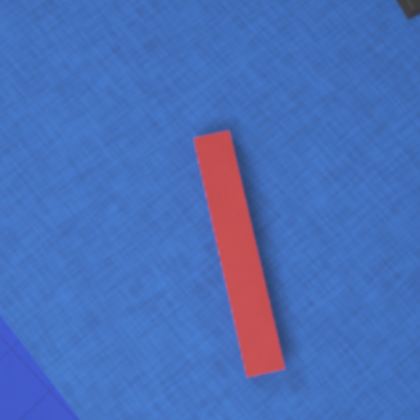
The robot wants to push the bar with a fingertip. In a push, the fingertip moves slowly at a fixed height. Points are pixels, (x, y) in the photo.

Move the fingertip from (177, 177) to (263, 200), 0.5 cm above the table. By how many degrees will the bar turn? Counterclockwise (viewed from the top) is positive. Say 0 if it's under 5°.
-30

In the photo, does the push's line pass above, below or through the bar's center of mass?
Above it

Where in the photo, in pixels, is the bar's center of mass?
(237, 251)

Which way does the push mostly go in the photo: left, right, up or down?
right
